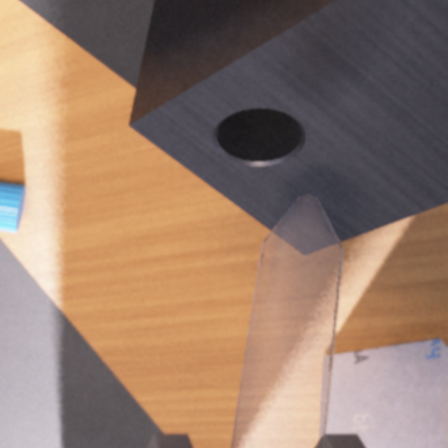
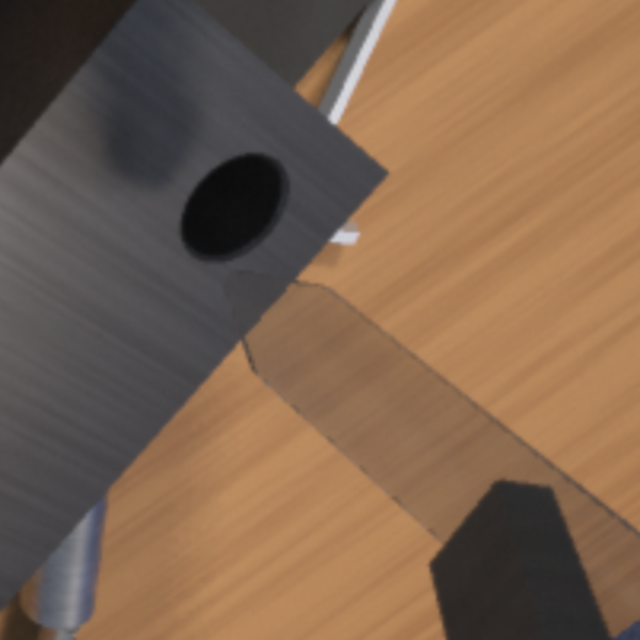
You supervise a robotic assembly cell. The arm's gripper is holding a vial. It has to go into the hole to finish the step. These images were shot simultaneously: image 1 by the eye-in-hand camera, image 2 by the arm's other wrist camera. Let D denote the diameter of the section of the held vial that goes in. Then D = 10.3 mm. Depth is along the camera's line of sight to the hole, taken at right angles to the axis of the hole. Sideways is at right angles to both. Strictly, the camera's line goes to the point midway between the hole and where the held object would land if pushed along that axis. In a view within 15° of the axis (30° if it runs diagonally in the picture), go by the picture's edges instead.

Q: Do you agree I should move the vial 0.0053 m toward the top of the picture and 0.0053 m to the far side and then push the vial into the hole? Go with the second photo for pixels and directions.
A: No. Tilt the vial's tail end 2 degrees toward the bottom of the picture, pivoting on its tip. Then make that move, and push it straight in.
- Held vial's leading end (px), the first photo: [307, 199]
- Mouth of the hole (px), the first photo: [258, 138]
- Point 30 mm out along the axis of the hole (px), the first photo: [240, 296]
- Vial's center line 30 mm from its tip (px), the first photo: [285, 377]
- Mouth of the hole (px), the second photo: [235, 208]
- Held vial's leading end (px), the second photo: [234, 282]
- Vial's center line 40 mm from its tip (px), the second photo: [553, 551]
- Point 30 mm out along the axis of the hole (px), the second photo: [429, 380]
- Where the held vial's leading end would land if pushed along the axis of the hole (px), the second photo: [171, 223]
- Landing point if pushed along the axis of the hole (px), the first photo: [311, 143]
